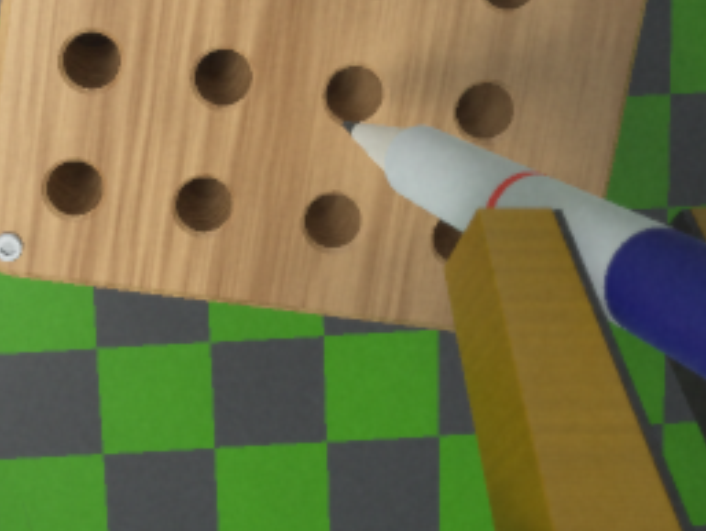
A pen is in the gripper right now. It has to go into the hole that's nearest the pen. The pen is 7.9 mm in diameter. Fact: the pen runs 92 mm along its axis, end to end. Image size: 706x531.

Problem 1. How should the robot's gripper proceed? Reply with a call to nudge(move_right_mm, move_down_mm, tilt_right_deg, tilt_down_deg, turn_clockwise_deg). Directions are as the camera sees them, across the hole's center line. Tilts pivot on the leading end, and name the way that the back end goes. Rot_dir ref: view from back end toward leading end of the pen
nudge(6.3, 0.4, -9, 3, 0)

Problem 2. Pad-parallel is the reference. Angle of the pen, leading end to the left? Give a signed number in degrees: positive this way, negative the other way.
9

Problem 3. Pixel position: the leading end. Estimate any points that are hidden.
(344, 124)

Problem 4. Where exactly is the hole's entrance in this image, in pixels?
(355, 95)

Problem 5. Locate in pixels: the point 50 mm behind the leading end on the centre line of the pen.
(647, 278)

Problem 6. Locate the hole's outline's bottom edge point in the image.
(354, 123)

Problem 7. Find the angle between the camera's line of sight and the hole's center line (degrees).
21°

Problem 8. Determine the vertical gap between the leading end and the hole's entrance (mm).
17.2 mm

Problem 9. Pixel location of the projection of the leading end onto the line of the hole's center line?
(395, 127)

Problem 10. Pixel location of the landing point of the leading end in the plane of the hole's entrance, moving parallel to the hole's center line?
(312, 92)
